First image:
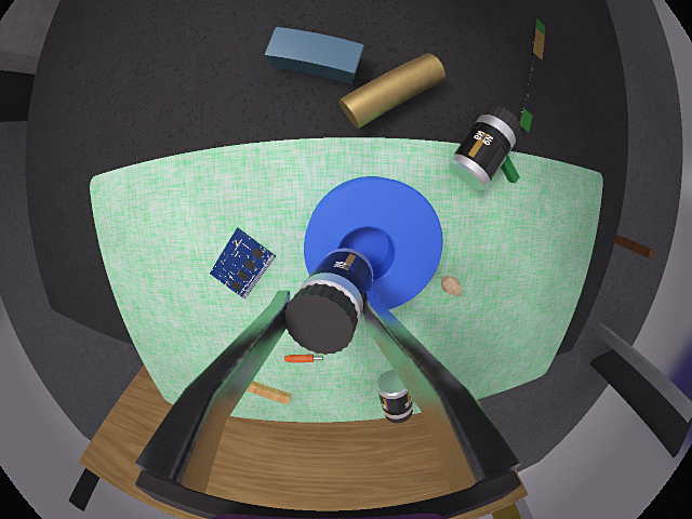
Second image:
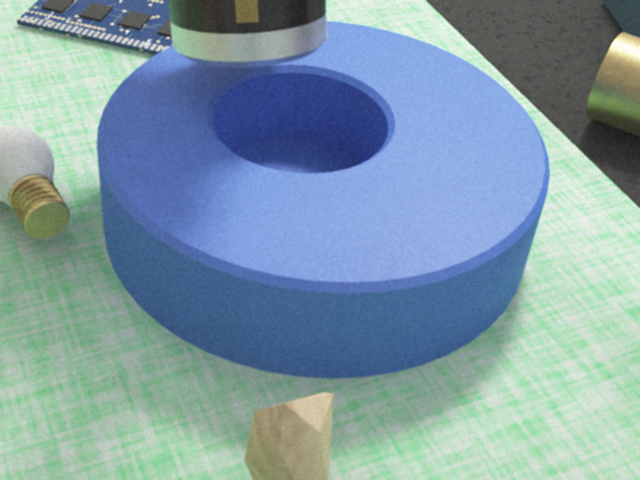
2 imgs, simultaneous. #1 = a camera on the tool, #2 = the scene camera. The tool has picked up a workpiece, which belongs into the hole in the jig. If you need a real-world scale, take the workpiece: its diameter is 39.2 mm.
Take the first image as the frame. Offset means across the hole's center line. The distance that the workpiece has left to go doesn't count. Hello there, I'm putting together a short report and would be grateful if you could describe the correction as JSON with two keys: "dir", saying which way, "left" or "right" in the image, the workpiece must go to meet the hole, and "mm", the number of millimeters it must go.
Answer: {"dir": "right", "mm": 18}

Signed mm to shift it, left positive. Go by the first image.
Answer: -18 mm

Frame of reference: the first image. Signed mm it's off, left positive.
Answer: 18 mm

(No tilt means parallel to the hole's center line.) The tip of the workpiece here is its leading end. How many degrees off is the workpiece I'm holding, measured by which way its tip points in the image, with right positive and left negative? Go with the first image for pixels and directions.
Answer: 16°

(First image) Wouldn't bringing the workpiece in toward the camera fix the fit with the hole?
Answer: Yes

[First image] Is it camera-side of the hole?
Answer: No.
